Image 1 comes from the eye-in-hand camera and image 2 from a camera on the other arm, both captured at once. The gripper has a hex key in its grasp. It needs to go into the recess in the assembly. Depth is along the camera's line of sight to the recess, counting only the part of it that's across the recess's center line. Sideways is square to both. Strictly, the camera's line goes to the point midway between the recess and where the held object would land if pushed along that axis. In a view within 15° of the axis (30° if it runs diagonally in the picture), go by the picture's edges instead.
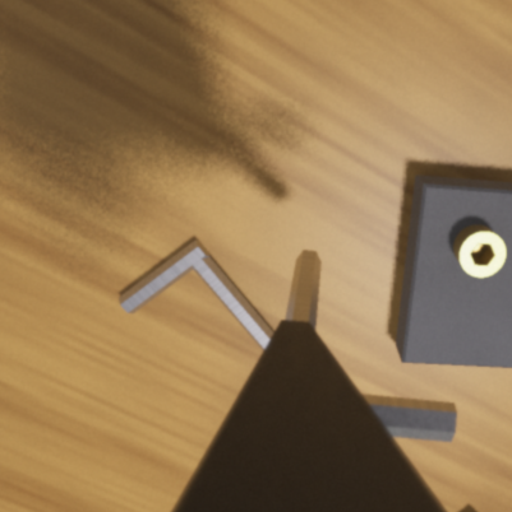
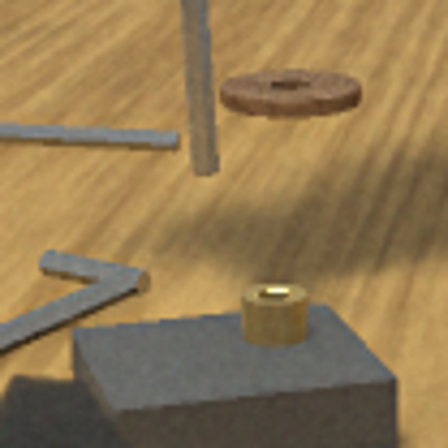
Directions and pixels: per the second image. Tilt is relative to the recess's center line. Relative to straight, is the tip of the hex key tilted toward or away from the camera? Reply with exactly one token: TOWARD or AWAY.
TOWARD
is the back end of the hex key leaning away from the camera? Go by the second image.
yes
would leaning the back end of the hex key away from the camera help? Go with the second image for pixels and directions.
no
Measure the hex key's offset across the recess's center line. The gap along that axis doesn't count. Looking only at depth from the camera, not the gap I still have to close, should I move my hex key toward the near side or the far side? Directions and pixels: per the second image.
Toward the near side.
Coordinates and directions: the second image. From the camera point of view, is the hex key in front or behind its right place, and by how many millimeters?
Behind, 40 mm
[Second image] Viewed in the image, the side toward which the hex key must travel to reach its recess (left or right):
Right
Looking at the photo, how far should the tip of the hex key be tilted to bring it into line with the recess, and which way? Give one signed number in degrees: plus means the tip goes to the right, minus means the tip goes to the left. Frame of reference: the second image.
-3.0°
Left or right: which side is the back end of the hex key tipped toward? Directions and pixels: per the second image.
Left
